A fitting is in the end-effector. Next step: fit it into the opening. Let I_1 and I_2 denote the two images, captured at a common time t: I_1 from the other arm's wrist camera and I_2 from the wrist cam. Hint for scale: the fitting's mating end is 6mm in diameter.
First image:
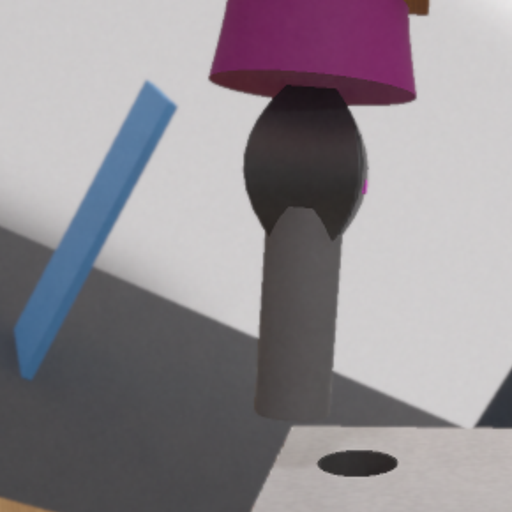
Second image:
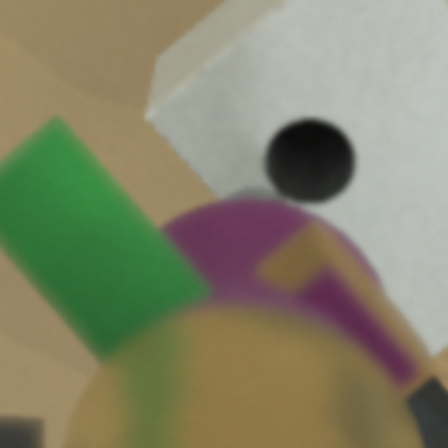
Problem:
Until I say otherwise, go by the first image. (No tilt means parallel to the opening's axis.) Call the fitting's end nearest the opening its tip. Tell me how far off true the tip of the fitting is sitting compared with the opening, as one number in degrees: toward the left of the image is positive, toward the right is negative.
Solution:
5°
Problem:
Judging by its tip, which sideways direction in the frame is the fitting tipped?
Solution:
Left
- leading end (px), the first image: x=292, y=413
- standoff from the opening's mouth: 4.1 mm
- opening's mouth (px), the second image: x=310, y=161
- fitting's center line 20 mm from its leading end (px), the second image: x=250, y=312
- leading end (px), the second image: x=255, y=229
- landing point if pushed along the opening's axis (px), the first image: x=293, y=462
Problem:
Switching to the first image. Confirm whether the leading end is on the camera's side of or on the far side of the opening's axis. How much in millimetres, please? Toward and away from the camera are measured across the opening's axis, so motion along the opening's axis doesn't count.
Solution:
0.4 mm to the far side
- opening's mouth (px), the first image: x=357, y=462
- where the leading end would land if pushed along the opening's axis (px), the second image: x=255, y=208
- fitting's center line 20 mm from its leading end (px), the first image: x=308, y=158
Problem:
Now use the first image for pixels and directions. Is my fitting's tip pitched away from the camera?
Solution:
No.
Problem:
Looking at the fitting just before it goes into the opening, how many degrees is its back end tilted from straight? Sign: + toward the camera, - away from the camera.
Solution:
-5°
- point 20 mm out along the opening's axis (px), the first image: x=355, y=211
